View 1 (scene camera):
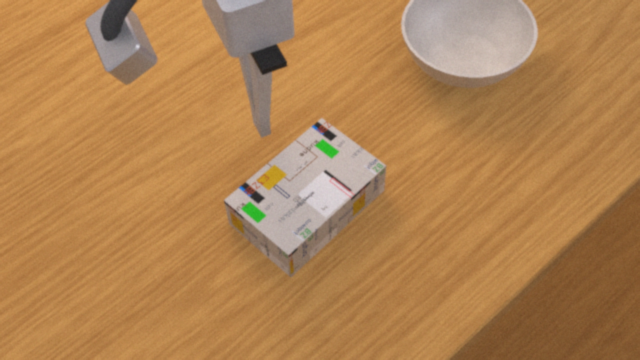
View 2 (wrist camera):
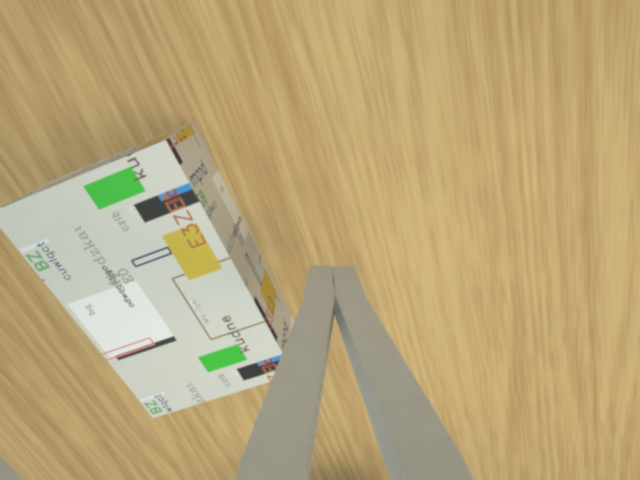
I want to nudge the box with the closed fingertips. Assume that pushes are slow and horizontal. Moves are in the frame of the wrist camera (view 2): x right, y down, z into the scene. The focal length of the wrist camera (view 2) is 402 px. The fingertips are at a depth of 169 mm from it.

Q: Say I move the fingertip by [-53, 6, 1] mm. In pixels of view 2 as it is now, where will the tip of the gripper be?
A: [206, 289]

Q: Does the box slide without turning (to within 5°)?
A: Yes
